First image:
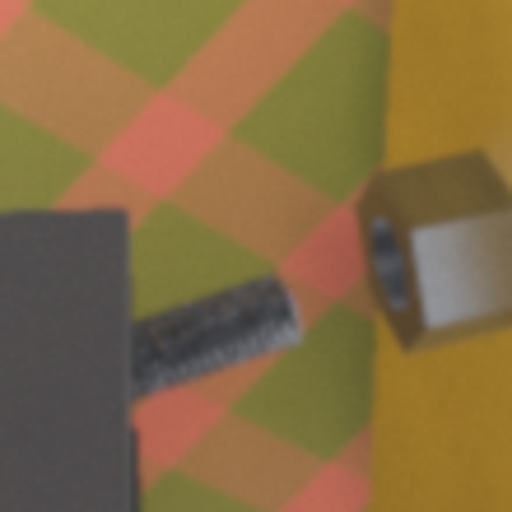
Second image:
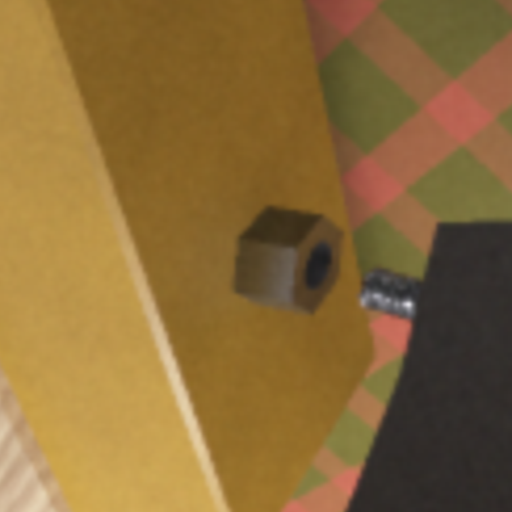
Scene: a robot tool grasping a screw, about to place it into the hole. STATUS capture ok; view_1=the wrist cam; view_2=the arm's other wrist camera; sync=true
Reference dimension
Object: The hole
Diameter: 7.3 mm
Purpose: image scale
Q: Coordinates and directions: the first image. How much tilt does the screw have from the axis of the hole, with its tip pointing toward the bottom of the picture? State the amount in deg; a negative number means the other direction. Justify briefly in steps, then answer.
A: Tip at (285, 307)
10 mm back along its center line: (167, 349)
If it were straight, that would be at (161, 337)
The difference has a component of 13.5 px toward the bottom of the picture
At about 13.64 px/mm, that's 13.5 / 13.64 = 1.0 mm
Its back end leans asin(1.0 / 10) = 6° that way, so its tip points toward the top of the picture
So: -6
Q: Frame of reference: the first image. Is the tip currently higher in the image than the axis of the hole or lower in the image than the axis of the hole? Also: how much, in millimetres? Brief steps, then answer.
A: Tip at (285, 307), hole at (389, 263)
Gap along the axis ≈ 9.7 mm
Pushed straight in, it lands at (400, 280)
Its miss has a component of 18.6 px toward the bottom of the picture
Scale that way ≈ 12.99 px/mm
Offset = 18.6 / 12.99 = 1.4 mm
So: Lower, 1.4 mm
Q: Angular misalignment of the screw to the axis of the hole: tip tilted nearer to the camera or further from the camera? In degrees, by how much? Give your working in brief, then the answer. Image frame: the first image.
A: If it were straight, the screw would be seen about 75° from end-on
It's seen about 71° from end-on
Its back end leans 75 - 71 = 4° nearer to the camera, so its tip points further from the camera
So: Further, 4°
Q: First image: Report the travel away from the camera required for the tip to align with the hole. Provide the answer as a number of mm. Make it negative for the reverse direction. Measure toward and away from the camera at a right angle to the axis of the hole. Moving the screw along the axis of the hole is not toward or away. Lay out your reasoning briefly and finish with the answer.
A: The first image: tip at (285, 307), hole at (389, 263)
The second image: tip at (371, 287), hole at (318, 265)
Let g be the gap along the axis, d the offset away from the first image's camera, and s the offset downward in the first image
s ≈ 1.4 mm
In the first image it looks 8.7 mm out along the axis: 0.95 g + 0.31 d = 8.7
In the second image it looks 1.6 mm across the axis (down is positive): -1.0 d + 0.05 s = 1.6
Solving: g = 9.7 mm, d = -1.5 mm
So: 1.5
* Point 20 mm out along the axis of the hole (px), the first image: (149, 320)
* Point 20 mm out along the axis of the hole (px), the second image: (444, 288)
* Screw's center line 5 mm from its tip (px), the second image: (401, 295)
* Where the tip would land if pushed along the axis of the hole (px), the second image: (311, 275)
